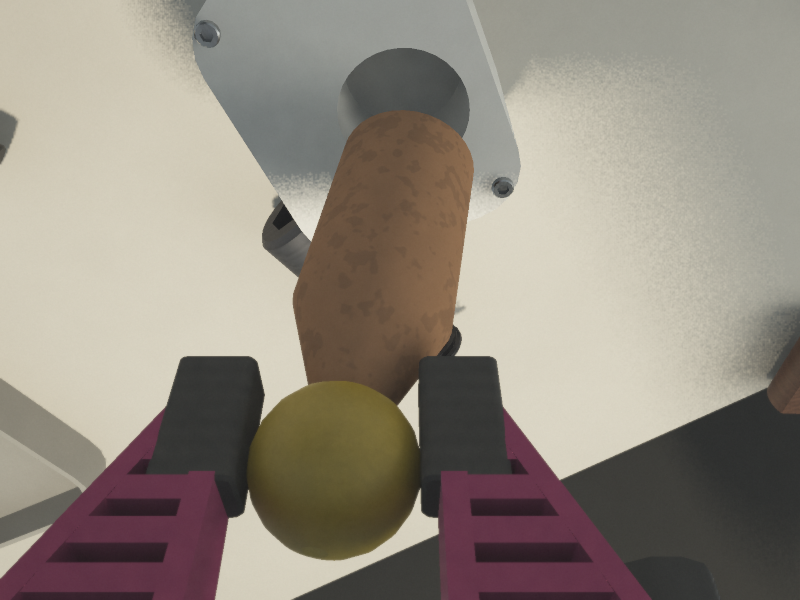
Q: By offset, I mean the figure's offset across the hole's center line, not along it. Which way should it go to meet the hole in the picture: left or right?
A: Left
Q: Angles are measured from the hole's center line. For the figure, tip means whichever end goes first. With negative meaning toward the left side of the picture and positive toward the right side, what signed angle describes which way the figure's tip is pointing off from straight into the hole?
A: +9°
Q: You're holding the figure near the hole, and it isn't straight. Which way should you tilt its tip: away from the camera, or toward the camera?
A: away
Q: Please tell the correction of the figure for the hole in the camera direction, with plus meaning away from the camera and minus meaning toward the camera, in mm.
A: -7.1 mm
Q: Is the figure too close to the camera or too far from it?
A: Too far
